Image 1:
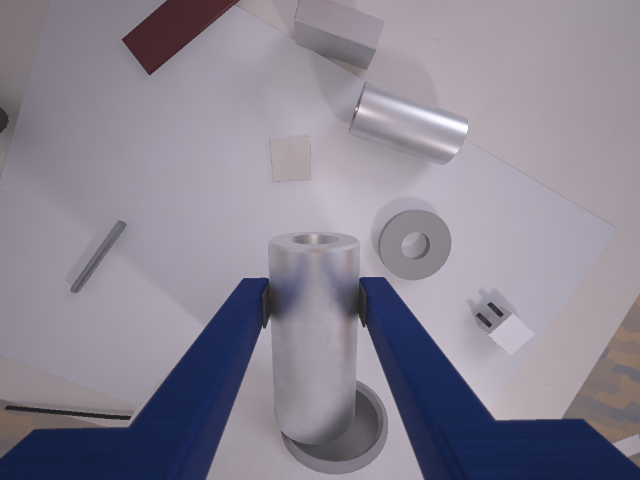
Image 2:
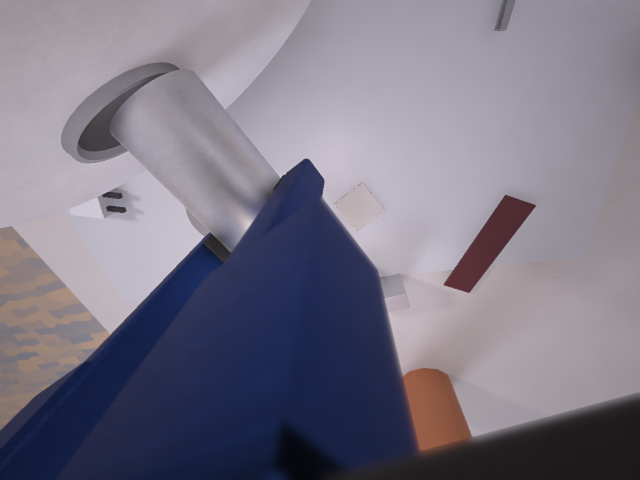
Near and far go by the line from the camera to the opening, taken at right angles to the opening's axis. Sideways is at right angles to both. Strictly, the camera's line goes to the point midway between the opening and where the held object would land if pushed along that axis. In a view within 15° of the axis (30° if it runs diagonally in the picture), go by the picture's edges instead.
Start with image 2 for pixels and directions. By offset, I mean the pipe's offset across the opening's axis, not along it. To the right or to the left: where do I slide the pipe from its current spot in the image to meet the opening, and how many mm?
To the left, 7.5 mm
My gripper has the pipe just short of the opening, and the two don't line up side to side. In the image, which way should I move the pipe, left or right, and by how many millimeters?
Left, 7.5 mm
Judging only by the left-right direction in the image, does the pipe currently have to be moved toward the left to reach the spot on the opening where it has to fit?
Yes
